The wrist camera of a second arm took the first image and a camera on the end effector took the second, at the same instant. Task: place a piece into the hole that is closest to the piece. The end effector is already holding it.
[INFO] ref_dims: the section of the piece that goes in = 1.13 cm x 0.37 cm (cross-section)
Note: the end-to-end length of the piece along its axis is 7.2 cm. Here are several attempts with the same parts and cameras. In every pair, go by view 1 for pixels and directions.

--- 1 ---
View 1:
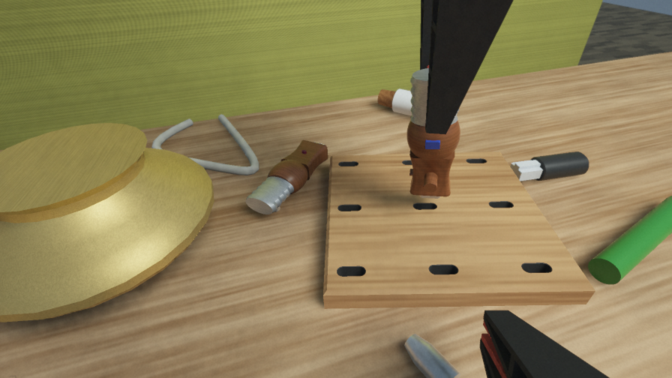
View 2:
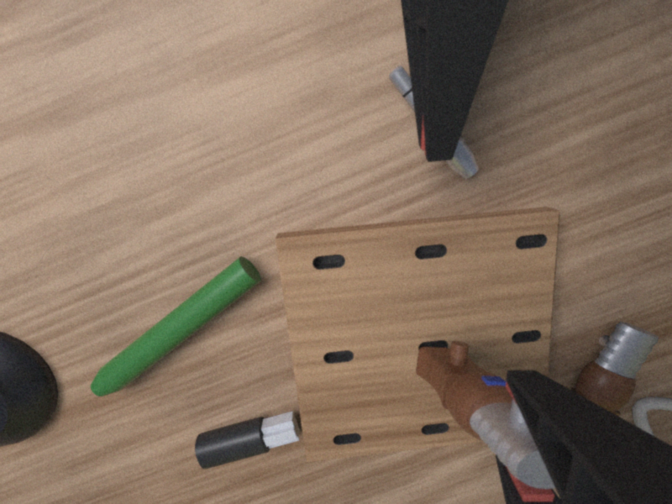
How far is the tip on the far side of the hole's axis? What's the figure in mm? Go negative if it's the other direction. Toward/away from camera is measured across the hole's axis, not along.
+0.5

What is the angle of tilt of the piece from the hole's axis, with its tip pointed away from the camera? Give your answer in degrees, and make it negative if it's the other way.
+10

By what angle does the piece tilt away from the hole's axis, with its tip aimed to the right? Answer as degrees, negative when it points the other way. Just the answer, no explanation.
+4

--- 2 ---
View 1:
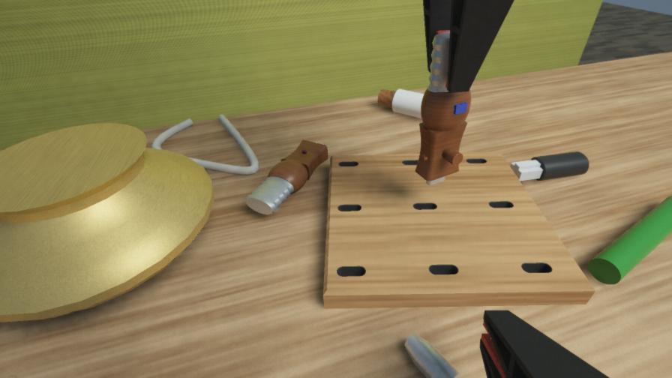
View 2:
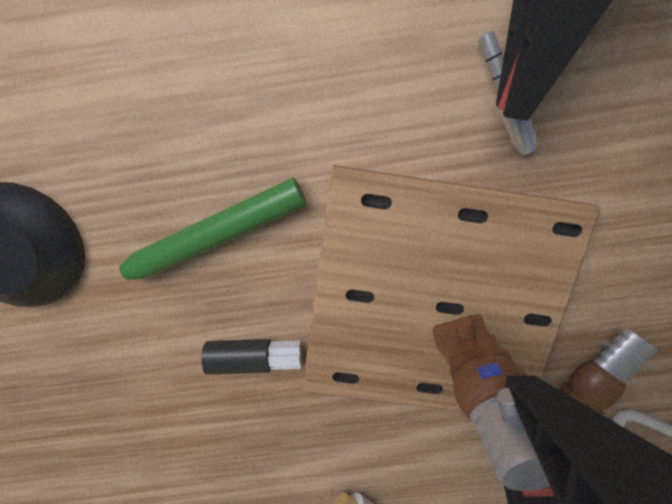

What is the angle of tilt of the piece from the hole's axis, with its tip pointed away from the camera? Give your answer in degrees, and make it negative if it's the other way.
-1

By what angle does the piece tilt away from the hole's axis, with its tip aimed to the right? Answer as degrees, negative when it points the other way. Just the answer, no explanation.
+2

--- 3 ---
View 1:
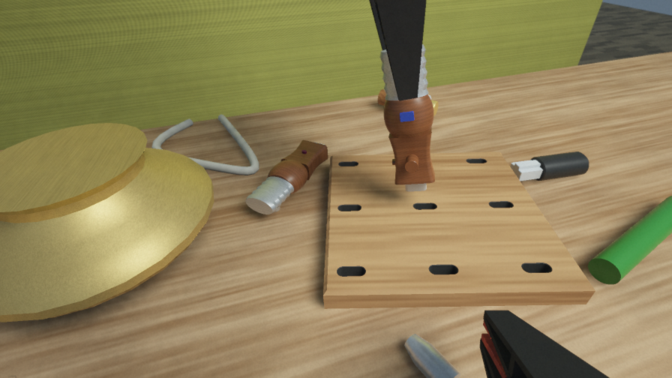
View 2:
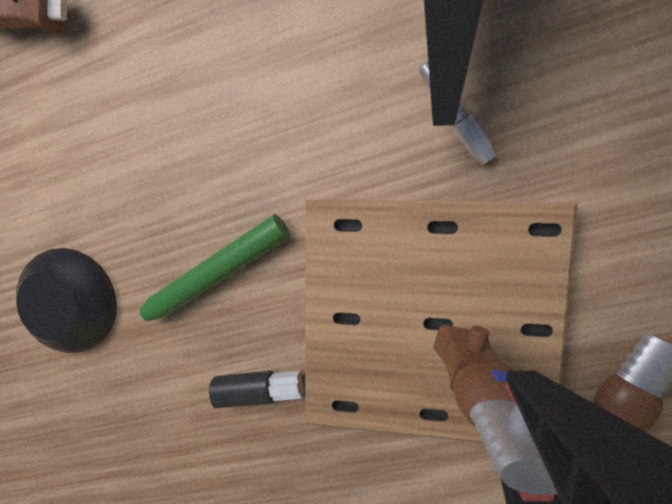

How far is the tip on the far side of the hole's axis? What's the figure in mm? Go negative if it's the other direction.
-1.8

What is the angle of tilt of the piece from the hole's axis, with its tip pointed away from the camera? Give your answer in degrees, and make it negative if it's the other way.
-7

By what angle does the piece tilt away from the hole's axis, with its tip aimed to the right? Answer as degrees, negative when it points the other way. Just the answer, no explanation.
+11

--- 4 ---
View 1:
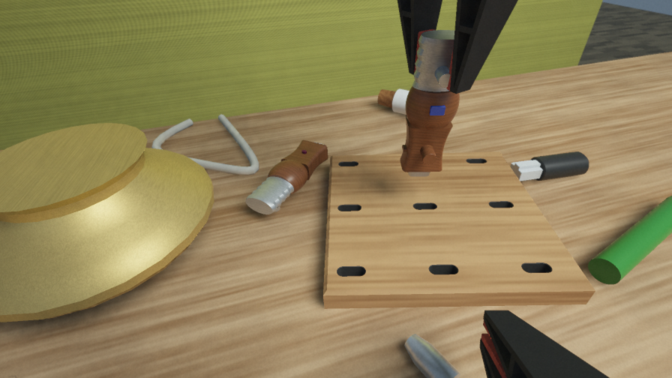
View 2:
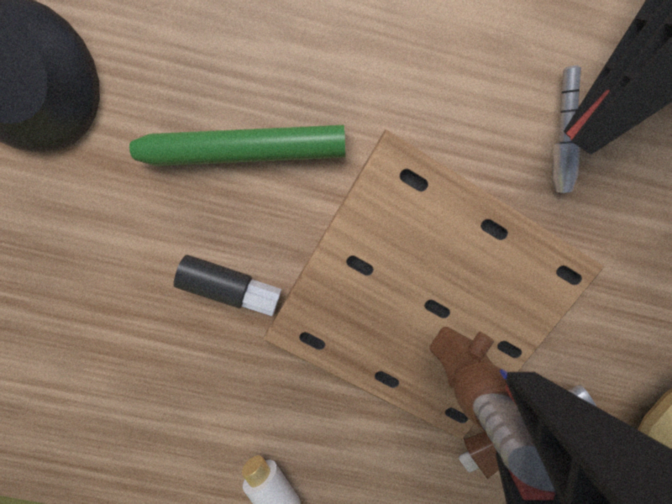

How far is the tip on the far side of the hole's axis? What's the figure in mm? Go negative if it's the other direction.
+2.9

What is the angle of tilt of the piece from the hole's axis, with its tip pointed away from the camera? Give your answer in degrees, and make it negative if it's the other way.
+5

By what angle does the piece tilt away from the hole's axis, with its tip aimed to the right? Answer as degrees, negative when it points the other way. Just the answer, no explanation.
-2
